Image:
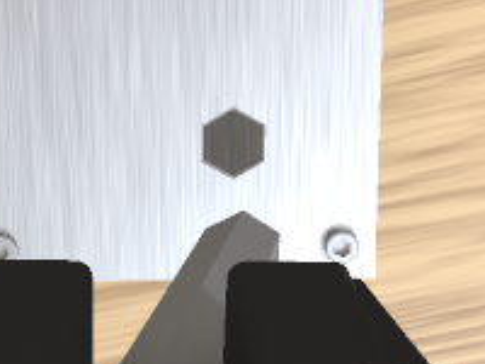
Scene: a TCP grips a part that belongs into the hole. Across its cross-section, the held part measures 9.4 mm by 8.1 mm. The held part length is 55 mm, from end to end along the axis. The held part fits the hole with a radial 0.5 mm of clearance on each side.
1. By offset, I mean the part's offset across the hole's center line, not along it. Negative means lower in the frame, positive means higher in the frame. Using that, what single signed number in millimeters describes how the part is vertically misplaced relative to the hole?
+0.8 mm

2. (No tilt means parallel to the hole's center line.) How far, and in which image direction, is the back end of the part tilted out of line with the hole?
9° to the left

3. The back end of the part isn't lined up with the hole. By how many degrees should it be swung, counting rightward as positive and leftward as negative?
+9°

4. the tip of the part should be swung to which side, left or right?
left
